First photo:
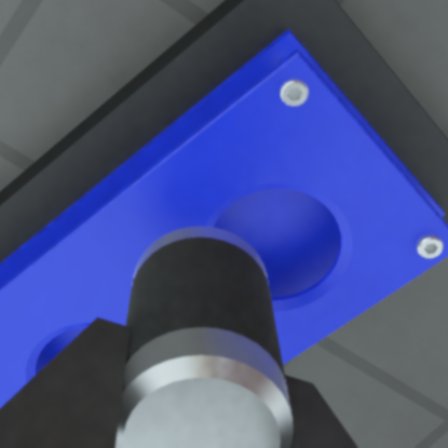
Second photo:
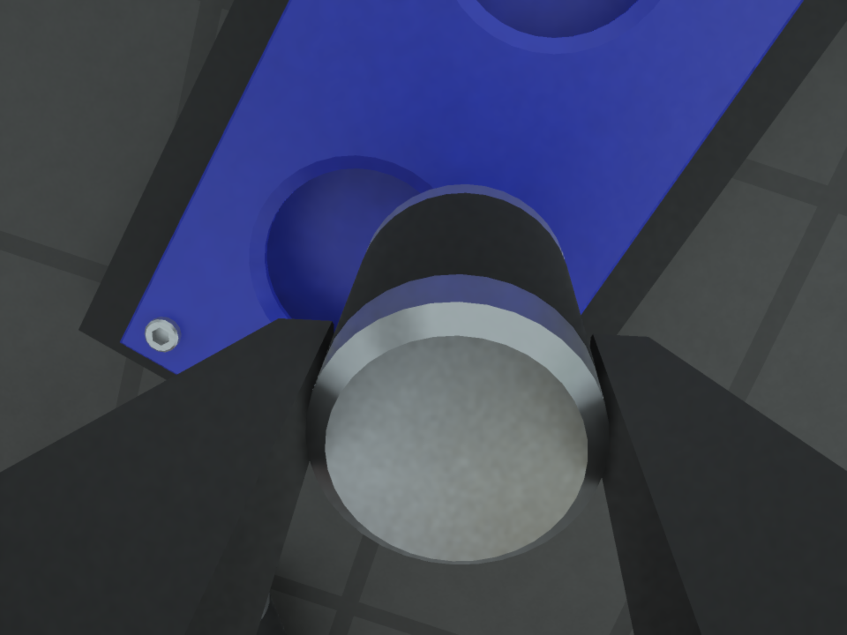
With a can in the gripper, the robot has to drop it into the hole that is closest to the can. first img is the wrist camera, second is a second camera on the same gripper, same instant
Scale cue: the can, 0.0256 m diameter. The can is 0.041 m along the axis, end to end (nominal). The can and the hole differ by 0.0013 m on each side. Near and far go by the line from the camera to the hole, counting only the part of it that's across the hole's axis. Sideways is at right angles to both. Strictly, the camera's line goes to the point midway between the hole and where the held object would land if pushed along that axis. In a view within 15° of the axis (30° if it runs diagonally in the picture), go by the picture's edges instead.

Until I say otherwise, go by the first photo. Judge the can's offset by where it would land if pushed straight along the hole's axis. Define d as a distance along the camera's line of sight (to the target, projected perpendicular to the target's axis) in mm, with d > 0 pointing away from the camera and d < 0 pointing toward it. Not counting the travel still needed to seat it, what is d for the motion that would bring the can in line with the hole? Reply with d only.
4.3
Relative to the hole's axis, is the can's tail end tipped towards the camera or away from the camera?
Towards
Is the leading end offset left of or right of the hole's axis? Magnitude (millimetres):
Left, 15.8 mm
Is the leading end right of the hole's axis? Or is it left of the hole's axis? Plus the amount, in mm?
Left, 15.8 mm
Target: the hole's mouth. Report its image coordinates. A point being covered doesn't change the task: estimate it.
(275, 249)
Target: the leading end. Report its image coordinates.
(200, 281)
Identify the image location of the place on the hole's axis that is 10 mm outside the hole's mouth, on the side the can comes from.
(281, 278)
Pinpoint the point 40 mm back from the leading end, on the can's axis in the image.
(201, 435)
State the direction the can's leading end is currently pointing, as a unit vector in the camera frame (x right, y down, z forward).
[0.00, -0.33, 0.94]
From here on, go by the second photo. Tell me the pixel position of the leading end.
(463, 279)
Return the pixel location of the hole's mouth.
(357, 266)
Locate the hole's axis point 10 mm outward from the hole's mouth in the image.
(344, 286)
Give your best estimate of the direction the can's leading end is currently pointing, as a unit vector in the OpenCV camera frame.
[0.07, -0.39, 0.92]
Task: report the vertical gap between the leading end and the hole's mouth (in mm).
14.3 mm
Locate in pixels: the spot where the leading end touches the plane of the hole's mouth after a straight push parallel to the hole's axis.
(468, 251)
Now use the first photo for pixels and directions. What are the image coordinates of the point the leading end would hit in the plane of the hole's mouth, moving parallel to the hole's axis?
(199, 240)
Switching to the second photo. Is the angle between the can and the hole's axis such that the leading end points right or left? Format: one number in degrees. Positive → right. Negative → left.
-3
